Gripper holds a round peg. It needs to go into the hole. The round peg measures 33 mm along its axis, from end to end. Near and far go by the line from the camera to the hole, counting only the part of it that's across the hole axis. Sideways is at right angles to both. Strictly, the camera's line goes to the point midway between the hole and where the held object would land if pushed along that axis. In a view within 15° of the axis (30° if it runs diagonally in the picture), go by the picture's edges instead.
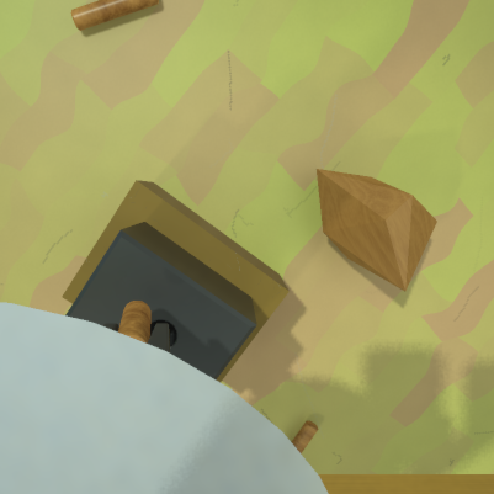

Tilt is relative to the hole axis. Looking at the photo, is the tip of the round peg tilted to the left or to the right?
To the left.
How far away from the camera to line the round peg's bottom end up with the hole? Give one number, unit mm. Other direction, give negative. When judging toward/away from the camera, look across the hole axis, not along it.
+5.7
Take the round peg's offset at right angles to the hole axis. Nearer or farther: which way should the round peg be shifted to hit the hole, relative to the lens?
Farther
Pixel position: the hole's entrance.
x=161, y=335
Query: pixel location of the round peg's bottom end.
x=137, y=312
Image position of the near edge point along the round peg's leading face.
x=142, y=303
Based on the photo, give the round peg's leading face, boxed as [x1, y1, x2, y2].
[126, 302, 148, 323]
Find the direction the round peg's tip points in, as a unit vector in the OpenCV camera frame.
[-0.16, -0.30, 0.94]
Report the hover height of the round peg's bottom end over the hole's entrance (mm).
12.2 mm
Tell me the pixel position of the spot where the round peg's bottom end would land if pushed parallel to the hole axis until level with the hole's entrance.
x=144, y=303
